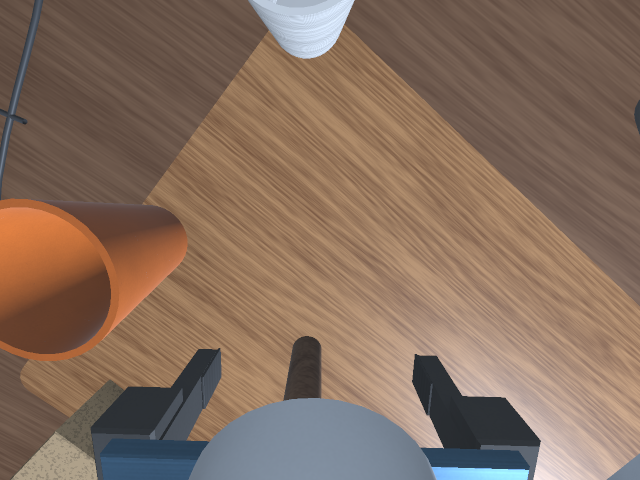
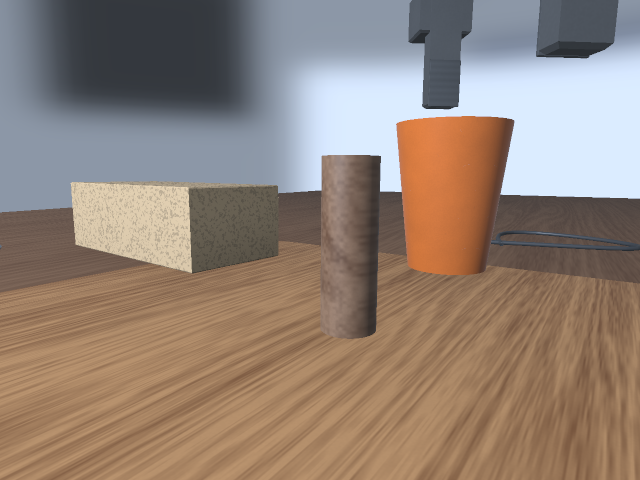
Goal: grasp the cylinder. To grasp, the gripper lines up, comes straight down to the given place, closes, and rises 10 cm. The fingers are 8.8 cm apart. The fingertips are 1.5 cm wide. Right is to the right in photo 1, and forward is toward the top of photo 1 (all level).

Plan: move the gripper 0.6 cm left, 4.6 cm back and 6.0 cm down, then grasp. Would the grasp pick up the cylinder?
Yes.

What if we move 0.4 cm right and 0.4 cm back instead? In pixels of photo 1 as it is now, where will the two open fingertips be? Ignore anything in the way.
(230, 369) and (421, 375)

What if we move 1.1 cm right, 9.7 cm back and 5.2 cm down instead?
(270, 446) and (398, 449)

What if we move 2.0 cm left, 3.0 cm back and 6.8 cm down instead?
(226, 344) and (353, 348)

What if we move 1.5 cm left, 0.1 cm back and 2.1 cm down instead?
(205, 341) and (372, 346)

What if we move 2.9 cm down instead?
(238, 331) and (398, 336)

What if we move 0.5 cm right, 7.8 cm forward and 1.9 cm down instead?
(235, 188) and (422, 194)

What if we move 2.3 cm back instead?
(224, 405) and (410, 410)

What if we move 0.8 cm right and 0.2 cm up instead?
(236, 364) and (431, 370)
